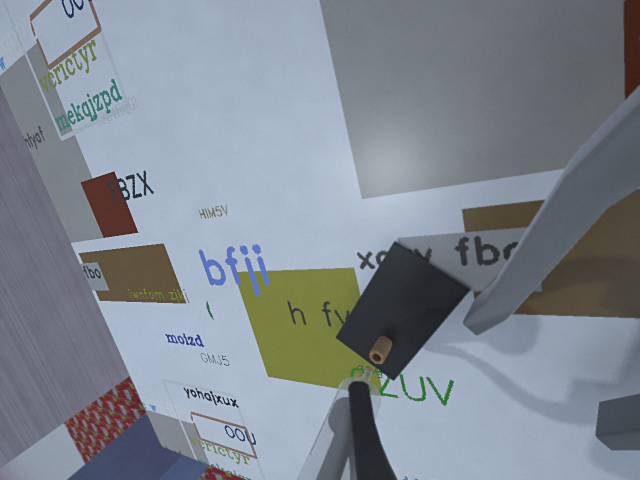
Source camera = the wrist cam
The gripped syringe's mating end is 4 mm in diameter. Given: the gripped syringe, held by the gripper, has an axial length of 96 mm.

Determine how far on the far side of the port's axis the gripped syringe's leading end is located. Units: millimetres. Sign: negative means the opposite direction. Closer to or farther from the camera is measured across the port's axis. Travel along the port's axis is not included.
-4.9
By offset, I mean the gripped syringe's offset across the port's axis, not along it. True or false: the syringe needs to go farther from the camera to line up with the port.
True
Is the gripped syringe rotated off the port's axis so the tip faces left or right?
Left
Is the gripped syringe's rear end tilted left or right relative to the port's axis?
Right
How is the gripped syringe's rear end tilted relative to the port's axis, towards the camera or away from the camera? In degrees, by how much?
Towards, 4 deg
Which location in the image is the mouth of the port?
(376, 357)
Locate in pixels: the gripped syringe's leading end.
(368, 371)
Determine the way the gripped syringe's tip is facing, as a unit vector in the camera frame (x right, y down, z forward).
[0.37, -0.32, 0.87]
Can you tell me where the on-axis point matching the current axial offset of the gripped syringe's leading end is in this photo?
(365, 378)
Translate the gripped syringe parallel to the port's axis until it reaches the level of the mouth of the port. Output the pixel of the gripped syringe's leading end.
(379, 351)
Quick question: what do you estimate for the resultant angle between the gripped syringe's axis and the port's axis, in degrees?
7 deg
